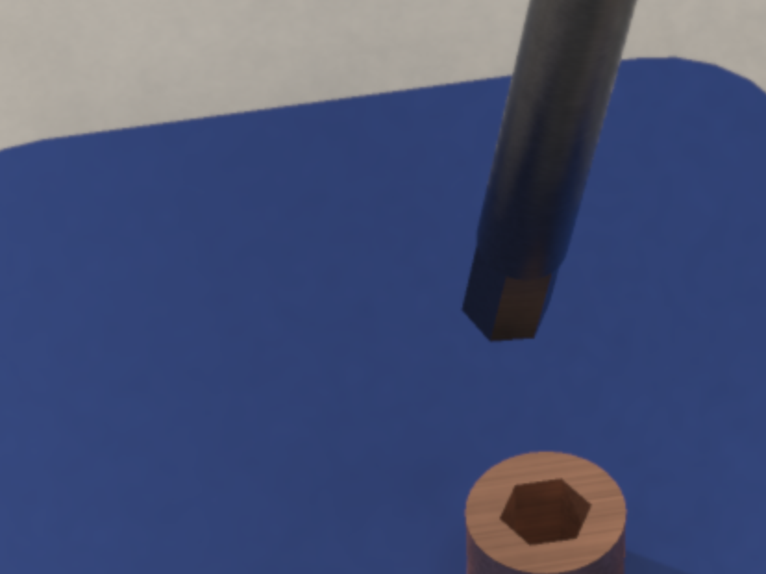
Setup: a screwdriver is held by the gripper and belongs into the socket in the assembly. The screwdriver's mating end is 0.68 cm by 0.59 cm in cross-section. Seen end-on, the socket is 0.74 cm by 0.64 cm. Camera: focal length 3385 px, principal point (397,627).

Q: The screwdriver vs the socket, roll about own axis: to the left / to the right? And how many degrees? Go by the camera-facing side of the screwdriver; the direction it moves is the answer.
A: 0.0°
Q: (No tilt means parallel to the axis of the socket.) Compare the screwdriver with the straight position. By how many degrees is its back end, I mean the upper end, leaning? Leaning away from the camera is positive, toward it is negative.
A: -13.7°
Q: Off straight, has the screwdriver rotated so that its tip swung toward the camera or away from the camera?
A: Away from the camera
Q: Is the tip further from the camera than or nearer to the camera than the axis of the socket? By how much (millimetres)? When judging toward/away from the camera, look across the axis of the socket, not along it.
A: Further, 6.5 mm
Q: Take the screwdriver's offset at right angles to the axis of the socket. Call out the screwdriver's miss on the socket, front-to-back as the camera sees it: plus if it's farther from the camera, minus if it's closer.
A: +6.5 mm
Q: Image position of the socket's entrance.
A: (545,511)
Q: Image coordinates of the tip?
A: (505,309)
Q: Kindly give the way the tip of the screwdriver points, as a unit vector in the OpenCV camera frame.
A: [-0.10, 0.42, 0.90]
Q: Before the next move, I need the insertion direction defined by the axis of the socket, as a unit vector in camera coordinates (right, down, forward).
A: [0.04, 0.63, 0.78]
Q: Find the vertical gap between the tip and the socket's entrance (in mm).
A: 16.1 mm
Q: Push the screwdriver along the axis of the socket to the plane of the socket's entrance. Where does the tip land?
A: (507,450)
